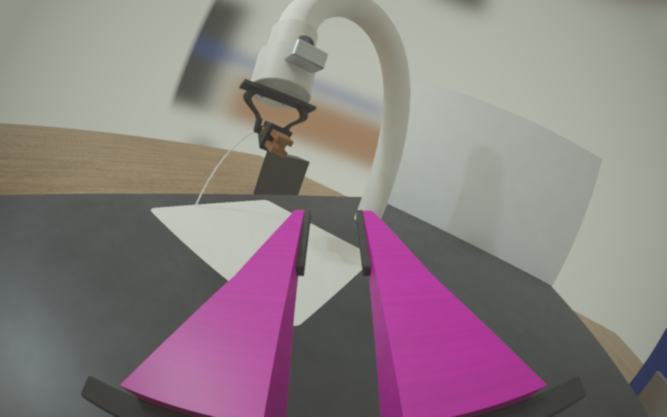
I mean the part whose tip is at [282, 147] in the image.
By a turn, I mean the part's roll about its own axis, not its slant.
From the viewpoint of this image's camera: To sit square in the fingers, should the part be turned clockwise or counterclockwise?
Counterclockwise
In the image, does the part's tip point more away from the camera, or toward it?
Toward
